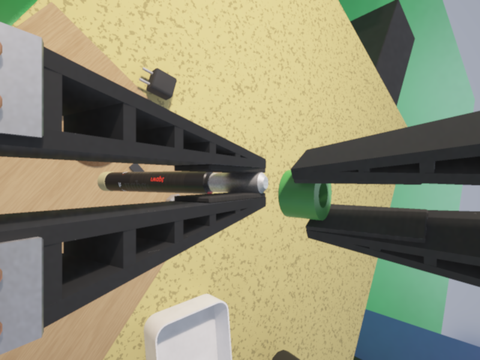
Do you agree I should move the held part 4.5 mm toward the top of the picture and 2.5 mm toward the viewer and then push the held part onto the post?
Not yet. Swing the held part's back end 7° away from the viewer, pivoting on its leading end. Then make that move, and guide it straight on.

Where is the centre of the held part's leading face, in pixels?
(288, 193)

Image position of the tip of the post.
(265, 182)

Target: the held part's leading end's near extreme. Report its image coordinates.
(277, 193)

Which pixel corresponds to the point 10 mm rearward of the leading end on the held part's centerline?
(310, 194)

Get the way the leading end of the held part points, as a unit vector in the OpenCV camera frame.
[-0.81, -0.02, 0.58]

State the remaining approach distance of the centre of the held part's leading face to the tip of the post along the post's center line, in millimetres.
10.1 mm

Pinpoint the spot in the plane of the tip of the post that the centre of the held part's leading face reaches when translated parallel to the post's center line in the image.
(267, 192)
